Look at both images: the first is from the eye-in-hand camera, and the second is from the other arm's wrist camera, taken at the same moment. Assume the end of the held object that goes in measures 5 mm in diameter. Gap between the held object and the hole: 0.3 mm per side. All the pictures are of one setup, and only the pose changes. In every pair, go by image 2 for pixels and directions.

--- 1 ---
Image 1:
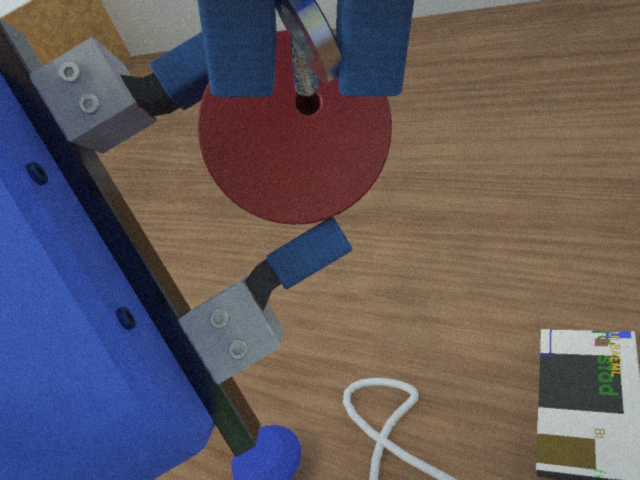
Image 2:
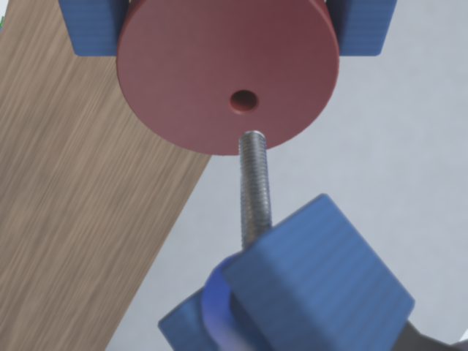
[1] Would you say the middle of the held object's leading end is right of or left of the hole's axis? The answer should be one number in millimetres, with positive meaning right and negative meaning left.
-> 1.3

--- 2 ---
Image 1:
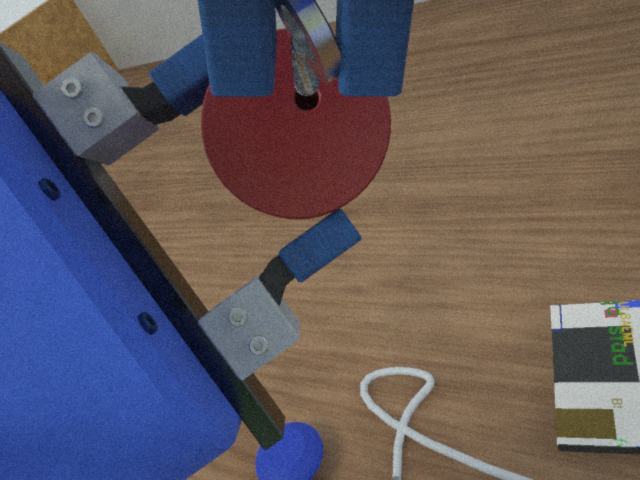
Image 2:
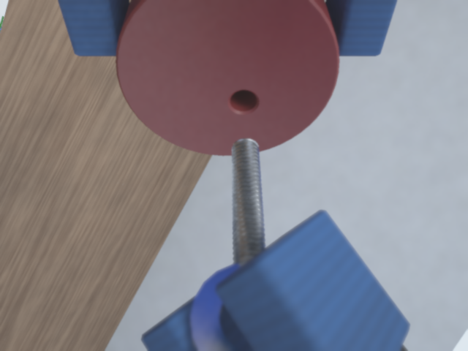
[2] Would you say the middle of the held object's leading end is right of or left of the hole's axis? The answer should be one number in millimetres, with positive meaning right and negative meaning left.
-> 0.0
